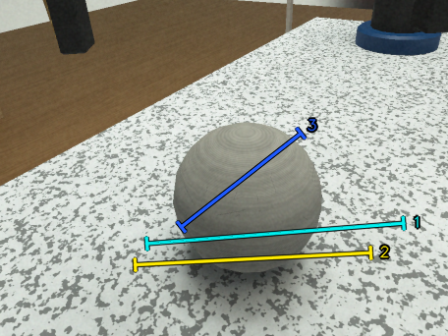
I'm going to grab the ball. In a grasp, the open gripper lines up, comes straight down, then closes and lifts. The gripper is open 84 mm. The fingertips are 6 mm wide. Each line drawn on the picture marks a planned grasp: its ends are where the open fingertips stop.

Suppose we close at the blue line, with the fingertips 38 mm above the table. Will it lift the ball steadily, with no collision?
Yes
